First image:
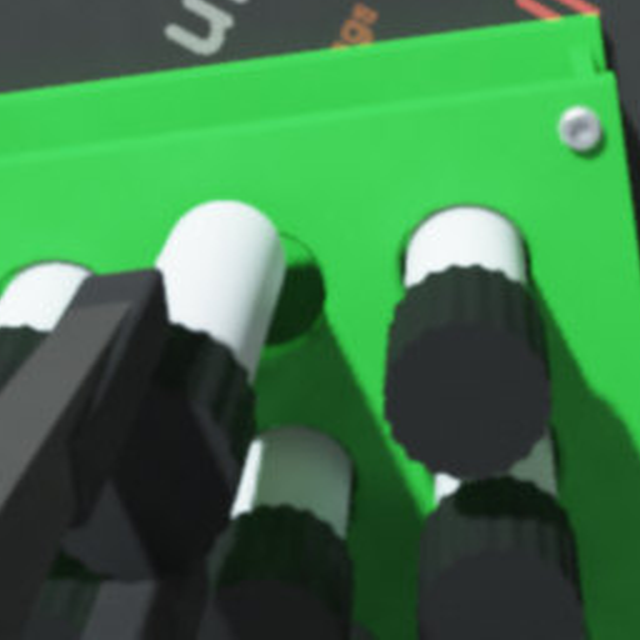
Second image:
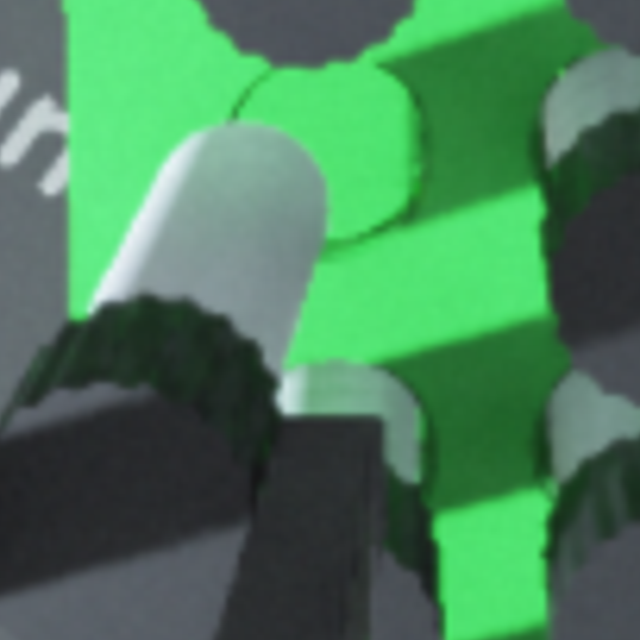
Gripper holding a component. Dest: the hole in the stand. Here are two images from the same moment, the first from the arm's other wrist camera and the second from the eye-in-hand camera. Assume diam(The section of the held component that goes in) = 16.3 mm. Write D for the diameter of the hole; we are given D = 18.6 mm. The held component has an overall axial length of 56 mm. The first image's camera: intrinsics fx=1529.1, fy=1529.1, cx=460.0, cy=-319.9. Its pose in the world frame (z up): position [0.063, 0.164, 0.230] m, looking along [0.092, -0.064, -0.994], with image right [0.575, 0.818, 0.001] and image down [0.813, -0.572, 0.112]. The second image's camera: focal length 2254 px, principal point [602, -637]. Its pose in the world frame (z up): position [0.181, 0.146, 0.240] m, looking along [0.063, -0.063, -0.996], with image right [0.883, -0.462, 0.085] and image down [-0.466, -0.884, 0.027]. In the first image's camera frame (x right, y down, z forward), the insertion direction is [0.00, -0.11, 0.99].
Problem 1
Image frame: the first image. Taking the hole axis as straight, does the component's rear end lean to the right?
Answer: no
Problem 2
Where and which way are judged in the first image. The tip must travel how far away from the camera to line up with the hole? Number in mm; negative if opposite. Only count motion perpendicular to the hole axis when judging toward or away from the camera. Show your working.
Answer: The first image: tip at [226, 258], hole at [259, 298]
The second image: tip at [244, 204], hole at [327, 157]
Let g be the gap along the axis, d the offset away from the first image's camera, and s the offset to the right in the first image
s ≈ -5.9 mm
In the first image it looks -3.9 mm out along the axis: 0.49 g + 0.87 d + 0.02 s = -3.9
In the second image it looks -7.2 mm across the axis (right is positive): 0.95 d + 0.3 s = -7.2
Solving: g = 2.4 mm, d = -5.7 mm
=> +5.7
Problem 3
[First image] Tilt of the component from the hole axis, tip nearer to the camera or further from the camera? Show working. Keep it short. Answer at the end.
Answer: If it were straight, the component would be seen about 28° from end-on
It's seen about 23° from end-on
Its rear end leans 28 - 23 = 5° nearer to the camera, so its tip points further from the camera
=> further
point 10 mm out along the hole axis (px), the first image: [250, 336]
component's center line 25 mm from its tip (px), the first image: [193, 341]
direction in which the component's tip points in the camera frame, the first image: [0.01, -0.02, 1.00]
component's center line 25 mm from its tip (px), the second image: [194, 324]
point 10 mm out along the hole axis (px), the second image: [323, 199]
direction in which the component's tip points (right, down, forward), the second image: [0.01, -0.02, 1.00]
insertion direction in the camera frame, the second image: [-0.08, -0.03, 1.00]
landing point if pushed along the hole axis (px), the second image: [246, 192]
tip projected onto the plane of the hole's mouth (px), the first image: [229, 249]
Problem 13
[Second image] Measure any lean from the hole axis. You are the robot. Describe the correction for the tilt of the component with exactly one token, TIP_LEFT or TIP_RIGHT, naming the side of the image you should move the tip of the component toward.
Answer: TIP_LEFT
